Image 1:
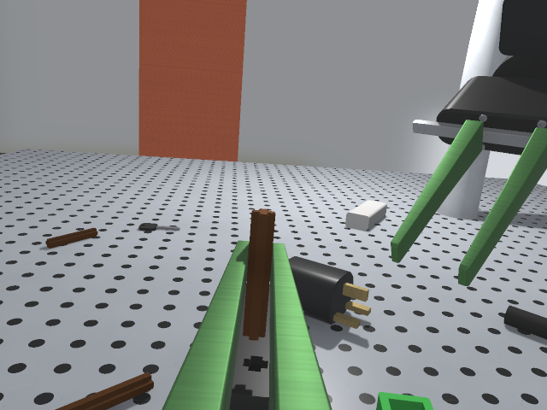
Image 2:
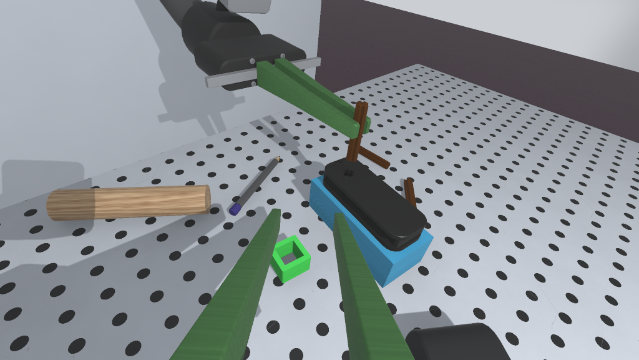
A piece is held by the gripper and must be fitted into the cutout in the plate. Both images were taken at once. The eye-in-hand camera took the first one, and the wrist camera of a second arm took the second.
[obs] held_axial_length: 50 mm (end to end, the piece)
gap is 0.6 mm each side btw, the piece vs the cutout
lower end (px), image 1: (254, 334)
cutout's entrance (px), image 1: (255, 363)
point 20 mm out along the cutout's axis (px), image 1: (259, 317)
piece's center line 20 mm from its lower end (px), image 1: (257, 287)
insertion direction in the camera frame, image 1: [-0.08, 0.97, 0.23]
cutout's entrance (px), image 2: (348, 172)
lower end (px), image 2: (351, 159)
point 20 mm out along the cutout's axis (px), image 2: (352, 153)
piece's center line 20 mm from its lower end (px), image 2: (355, 138)
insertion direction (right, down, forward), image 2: [-0.09, 0.75, 0.65]
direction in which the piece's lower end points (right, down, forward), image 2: [-0.08, 0.75, 0.65]
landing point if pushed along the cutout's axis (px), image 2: (348, 171)
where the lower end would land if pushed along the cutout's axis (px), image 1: (251, 364)
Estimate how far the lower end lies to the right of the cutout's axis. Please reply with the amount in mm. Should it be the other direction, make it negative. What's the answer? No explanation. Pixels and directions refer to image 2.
0.3
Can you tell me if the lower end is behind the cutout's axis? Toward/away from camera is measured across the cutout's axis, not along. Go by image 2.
yes
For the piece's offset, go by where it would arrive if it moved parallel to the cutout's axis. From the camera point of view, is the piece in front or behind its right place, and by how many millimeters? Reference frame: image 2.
Behind, 1.6 mm
